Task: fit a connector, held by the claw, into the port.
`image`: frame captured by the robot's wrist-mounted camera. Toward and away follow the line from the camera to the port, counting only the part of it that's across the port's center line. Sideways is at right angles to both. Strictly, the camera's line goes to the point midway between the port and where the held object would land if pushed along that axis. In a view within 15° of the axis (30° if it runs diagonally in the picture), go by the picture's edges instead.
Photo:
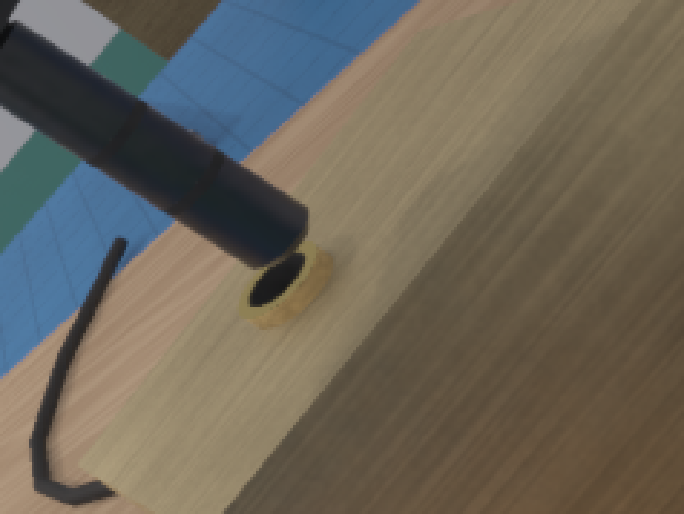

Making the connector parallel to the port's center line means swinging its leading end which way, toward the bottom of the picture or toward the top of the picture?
down
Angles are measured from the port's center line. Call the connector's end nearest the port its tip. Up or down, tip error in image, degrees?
Up 2.1°
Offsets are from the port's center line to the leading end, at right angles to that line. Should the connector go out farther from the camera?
Yes
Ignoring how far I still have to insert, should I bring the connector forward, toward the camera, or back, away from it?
I should bring it back.
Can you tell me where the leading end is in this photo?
(287, 243)
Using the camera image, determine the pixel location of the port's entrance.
(276, 280)
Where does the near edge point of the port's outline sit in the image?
(288, 289)
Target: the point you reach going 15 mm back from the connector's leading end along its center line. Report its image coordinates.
(134, 145)
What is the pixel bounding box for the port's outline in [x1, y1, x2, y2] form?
[248, 252, 305, 308]
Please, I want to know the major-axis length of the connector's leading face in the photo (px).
59
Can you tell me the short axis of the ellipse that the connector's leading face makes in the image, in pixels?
21
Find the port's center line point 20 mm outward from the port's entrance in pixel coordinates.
(114, 166)
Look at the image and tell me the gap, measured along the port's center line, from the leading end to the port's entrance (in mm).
9.9
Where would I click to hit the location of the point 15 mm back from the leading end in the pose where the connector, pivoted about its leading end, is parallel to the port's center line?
(139, 139)
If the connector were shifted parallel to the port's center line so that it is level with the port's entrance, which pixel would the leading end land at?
(384, 312)
